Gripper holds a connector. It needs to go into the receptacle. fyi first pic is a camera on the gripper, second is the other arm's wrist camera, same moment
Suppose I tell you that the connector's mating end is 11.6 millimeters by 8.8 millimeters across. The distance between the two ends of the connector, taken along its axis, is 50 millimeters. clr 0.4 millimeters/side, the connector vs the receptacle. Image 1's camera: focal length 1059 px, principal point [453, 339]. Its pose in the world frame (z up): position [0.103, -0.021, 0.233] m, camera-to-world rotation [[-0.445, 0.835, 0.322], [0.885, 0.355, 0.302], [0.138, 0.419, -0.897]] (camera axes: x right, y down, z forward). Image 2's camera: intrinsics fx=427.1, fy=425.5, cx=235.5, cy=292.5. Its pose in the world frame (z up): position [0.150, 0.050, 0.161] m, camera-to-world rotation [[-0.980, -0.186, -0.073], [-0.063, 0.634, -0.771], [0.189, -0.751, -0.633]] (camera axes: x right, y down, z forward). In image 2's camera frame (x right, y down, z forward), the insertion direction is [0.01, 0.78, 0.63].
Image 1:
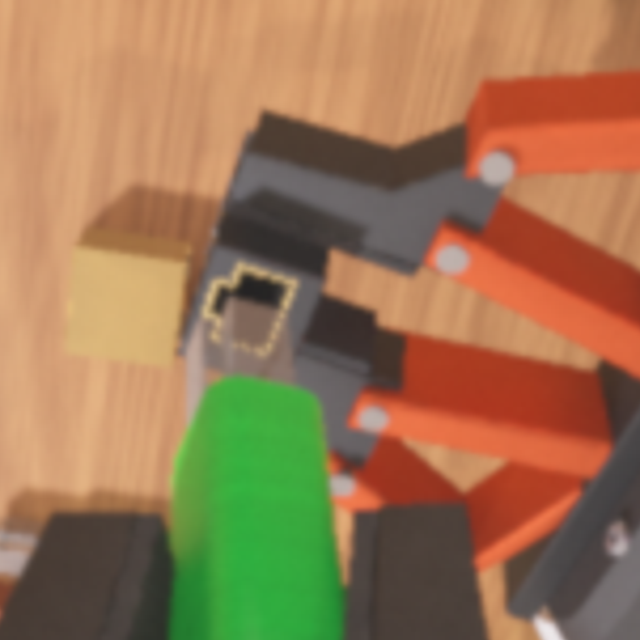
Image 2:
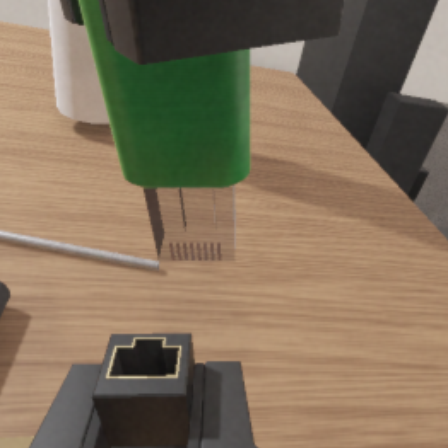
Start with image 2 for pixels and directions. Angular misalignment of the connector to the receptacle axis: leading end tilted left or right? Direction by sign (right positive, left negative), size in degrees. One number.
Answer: 3

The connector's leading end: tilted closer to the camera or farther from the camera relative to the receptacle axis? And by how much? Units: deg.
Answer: 9° farther

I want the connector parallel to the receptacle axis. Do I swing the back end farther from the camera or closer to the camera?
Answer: farther

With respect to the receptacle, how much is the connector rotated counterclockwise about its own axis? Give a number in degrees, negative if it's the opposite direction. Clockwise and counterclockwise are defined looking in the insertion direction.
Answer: -2

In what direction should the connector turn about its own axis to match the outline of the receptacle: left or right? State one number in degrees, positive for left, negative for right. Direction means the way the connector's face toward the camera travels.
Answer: -2
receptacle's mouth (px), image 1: [253, 310]
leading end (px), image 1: [241, 343]
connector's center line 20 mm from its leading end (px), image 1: [248, 470]
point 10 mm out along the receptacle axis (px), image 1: [244, 353]
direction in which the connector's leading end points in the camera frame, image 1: [-0.19, -0.63, 0.76]
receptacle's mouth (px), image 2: [145, 361]
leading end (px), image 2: [198, 247]
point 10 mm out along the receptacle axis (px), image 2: [136, 322]
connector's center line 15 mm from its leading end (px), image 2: [188, 162]
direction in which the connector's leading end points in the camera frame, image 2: [0.02, 0.66, 0.75]
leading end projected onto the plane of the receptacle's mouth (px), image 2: [206, 352]
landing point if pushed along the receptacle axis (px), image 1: [263, 237]
